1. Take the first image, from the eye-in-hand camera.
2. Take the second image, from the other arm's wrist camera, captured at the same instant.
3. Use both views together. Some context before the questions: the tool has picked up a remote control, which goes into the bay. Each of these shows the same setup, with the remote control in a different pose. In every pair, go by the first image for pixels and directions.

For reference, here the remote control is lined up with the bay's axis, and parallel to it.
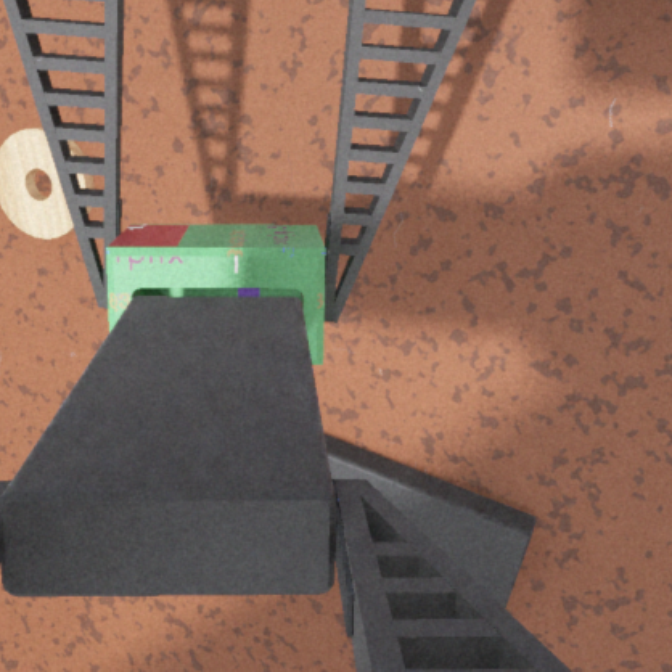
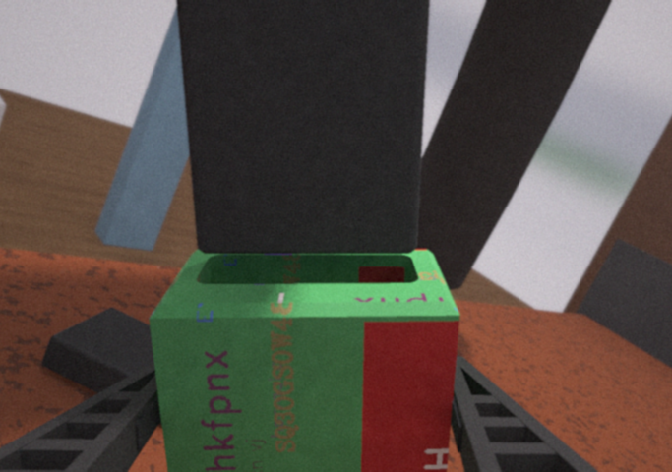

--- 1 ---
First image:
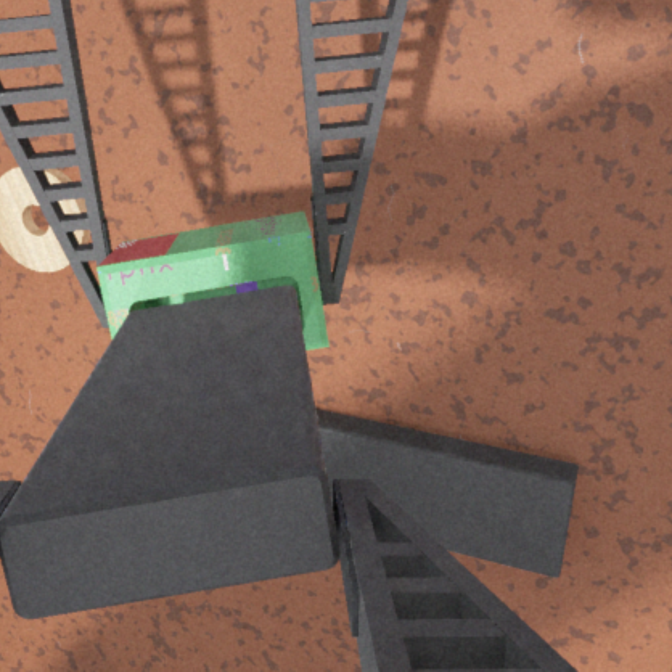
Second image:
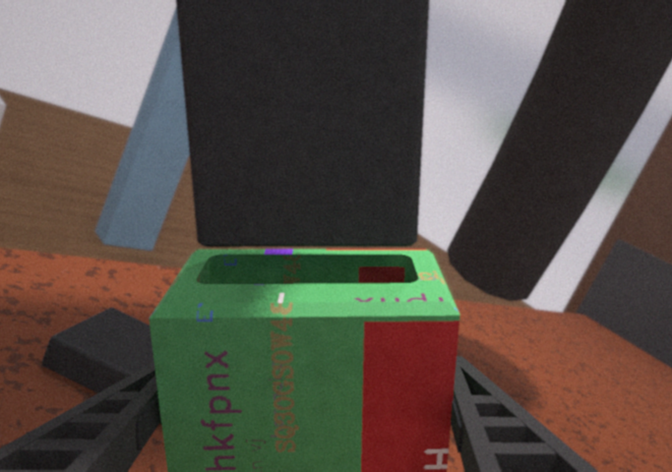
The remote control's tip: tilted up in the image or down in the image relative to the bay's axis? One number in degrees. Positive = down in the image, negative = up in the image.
0.0

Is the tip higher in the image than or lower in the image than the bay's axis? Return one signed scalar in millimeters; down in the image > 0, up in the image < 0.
0

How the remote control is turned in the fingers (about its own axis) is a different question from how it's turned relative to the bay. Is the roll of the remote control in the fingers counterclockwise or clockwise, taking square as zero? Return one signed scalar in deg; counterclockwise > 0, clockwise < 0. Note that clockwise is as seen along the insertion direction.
9.9
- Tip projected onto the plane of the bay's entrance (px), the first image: (216, 318)
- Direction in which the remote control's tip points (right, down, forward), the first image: [-0.03, -0.20, 0.98]

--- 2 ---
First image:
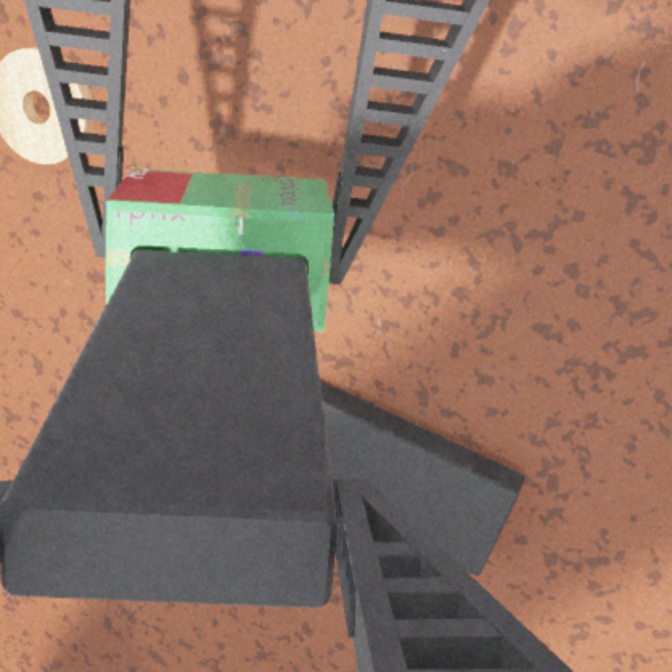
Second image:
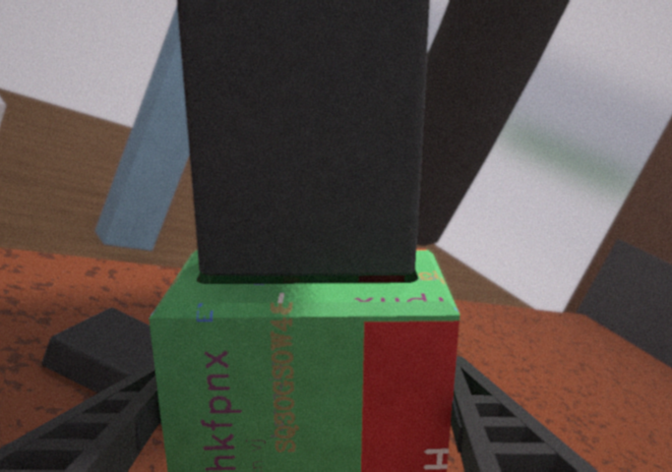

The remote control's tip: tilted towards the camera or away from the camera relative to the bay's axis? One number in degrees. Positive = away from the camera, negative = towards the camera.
-0.1

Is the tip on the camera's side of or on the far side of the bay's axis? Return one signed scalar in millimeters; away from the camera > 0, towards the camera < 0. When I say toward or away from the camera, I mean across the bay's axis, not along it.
0

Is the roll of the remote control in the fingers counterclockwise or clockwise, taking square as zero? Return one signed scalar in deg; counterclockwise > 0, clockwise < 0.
-3.0
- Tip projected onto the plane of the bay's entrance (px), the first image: (219, 280)
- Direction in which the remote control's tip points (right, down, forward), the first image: [-0.02, -0.31, 0.95]

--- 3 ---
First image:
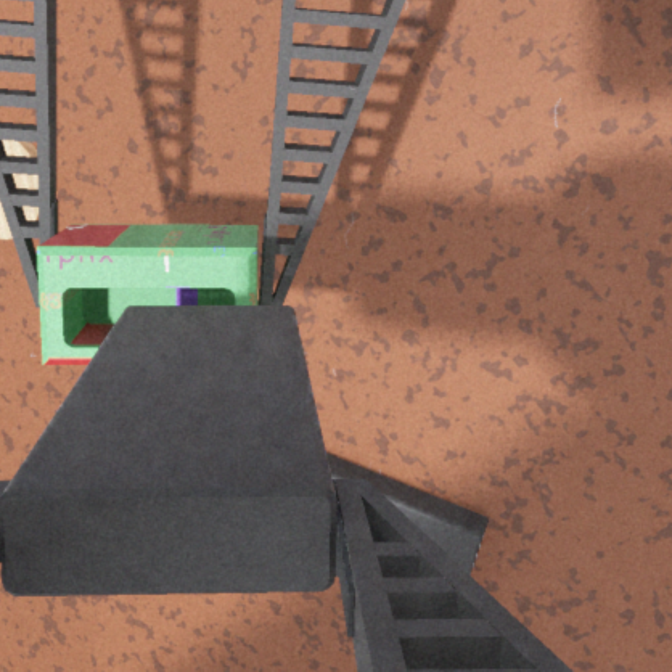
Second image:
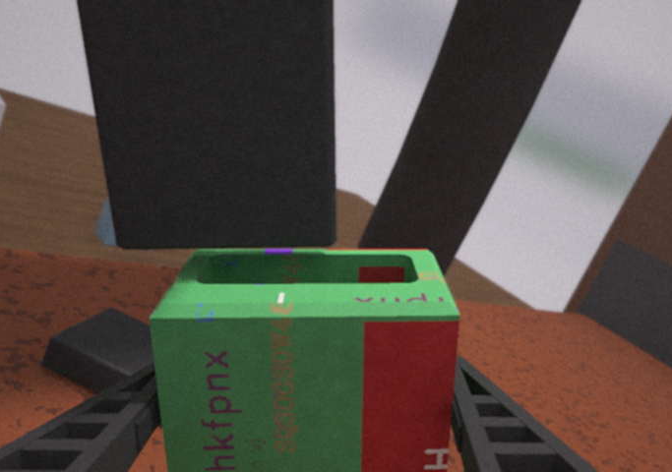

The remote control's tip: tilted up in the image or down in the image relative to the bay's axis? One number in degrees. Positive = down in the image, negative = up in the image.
1.2

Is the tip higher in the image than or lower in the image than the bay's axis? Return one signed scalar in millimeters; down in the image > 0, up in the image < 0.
2

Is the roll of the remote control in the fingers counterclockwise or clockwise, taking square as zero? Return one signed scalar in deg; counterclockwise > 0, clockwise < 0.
0.0
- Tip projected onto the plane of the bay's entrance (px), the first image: (211, 327)
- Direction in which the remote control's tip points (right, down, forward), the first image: [-0.05, -0.18, 0.98]

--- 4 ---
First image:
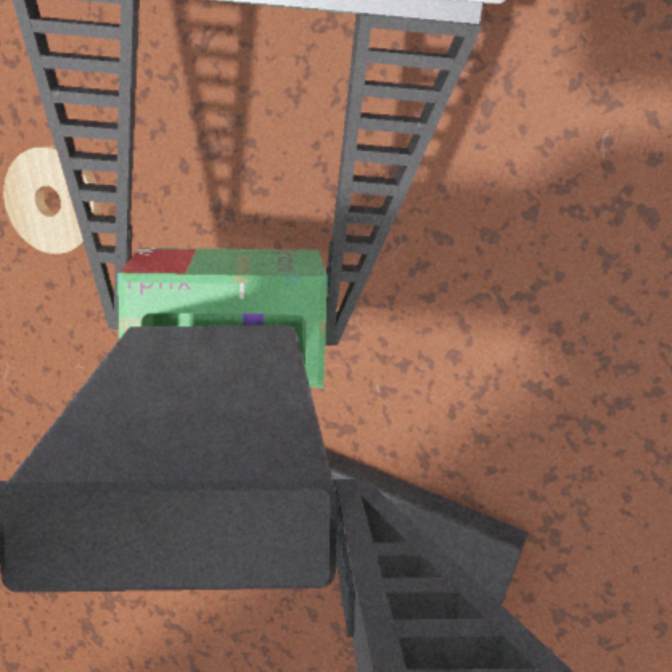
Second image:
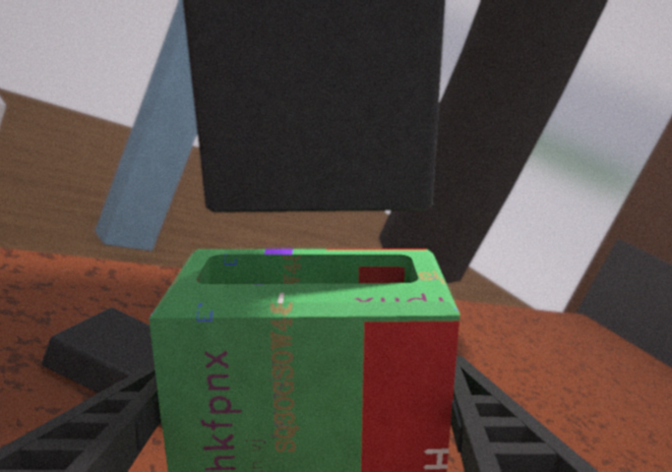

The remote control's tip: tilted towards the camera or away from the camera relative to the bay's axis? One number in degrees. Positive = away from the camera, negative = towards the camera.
4.4

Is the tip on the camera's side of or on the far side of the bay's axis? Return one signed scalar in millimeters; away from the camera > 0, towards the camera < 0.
-1

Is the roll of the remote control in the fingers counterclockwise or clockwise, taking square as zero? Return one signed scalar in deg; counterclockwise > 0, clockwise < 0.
0.0
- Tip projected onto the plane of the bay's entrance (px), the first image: (214, 338)
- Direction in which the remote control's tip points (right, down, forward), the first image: [-0.04, -0.13, 0.99]
